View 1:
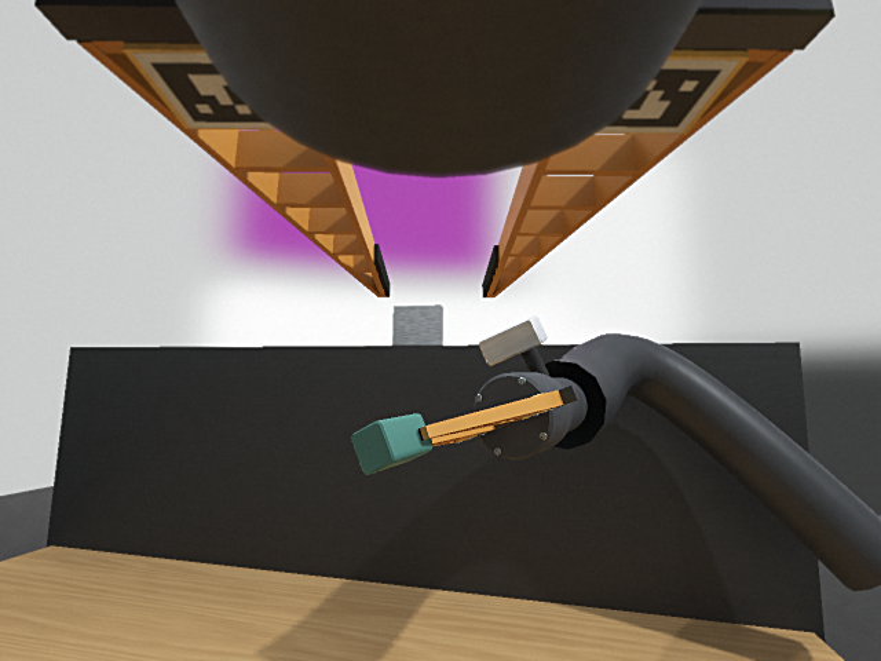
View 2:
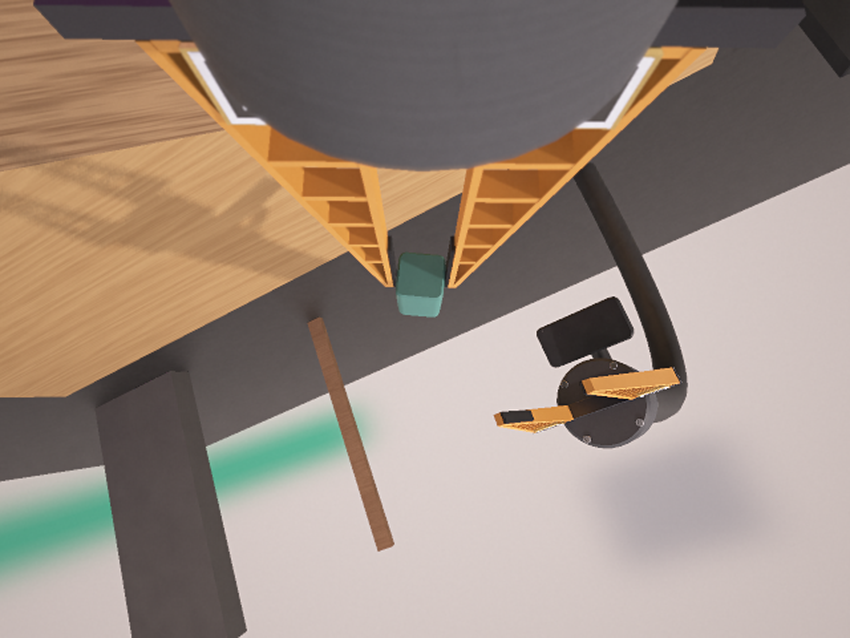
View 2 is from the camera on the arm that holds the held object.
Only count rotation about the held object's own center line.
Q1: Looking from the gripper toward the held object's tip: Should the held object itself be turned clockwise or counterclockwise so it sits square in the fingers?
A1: counterclockwise
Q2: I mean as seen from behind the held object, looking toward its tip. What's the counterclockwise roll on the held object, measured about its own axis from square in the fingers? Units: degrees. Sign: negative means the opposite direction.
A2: -4.8
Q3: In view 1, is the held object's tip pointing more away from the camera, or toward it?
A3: toward
